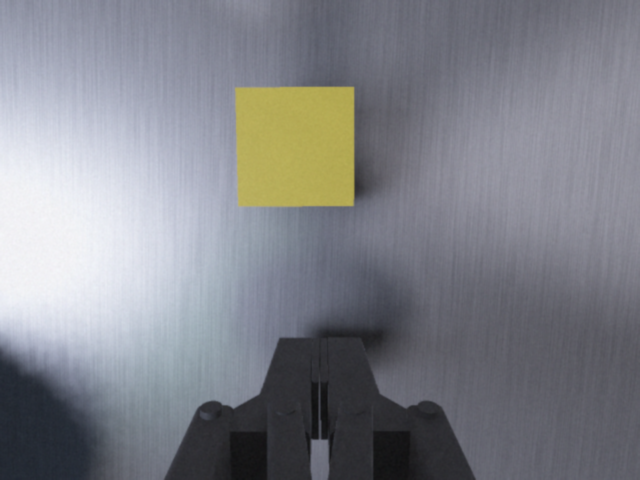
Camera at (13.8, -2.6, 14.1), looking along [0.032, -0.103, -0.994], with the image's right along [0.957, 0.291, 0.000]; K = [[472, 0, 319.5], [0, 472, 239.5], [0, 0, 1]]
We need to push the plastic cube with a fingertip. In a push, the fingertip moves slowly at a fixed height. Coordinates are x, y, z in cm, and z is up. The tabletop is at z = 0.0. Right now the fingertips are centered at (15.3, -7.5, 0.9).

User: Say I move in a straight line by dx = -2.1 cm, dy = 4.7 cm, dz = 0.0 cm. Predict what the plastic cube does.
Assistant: It slides along with almost no turn.
